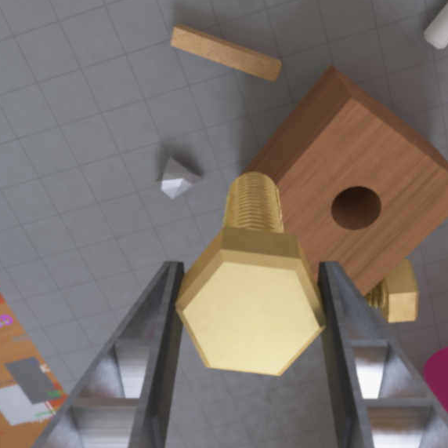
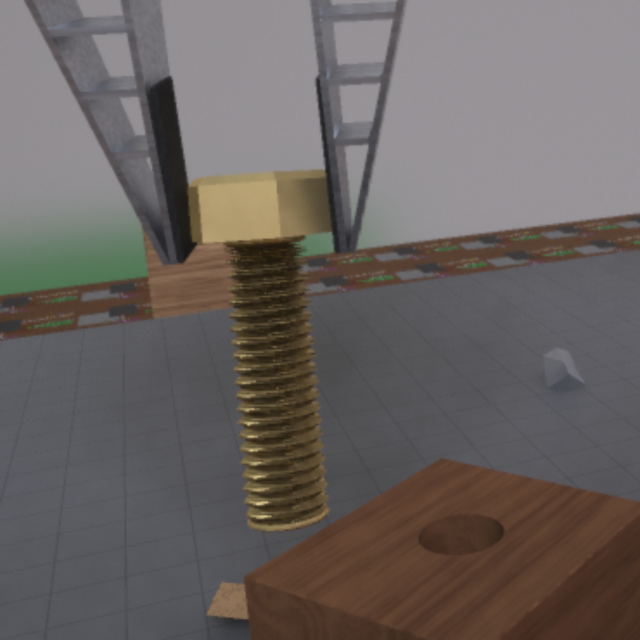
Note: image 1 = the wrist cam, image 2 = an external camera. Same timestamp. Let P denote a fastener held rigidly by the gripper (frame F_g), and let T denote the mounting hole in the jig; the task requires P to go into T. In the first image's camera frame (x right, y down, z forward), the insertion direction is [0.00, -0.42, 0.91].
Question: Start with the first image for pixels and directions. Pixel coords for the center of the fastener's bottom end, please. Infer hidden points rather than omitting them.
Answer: (253, 194)
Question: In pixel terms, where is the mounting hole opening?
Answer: (356, 208)
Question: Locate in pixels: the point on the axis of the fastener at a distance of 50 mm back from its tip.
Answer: (252, 252)
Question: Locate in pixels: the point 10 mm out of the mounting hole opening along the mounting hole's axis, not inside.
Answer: (361, 221)
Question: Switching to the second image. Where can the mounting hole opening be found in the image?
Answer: (461, 533)
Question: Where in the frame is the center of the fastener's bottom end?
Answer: (288, 519)
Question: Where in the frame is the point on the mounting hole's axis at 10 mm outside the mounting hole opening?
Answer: (458, 494)
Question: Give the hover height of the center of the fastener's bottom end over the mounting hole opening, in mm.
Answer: 3.7 mm
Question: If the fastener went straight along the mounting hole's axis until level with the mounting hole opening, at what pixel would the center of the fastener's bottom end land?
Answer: (290, 533)
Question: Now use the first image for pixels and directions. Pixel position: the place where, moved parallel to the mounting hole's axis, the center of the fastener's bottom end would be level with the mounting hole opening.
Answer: (253, 190)
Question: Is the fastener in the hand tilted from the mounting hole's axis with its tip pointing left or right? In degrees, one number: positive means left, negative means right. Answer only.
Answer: +1.4
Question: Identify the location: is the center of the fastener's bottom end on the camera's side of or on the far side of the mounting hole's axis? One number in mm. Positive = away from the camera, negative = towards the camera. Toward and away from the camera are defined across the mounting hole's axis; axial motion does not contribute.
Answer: -17.2
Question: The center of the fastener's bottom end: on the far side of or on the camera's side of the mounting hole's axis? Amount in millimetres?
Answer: Camera's side, 17.2 mm
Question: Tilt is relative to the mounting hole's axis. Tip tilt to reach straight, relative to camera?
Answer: 8.2° toward the camera.
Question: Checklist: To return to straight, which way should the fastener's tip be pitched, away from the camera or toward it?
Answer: The tip should be pitched 8.2° toward the camera.
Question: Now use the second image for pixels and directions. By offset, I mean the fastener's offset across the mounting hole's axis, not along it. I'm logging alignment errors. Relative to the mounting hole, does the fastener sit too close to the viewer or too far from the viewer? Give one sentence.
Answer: It sits too far from the viewer.
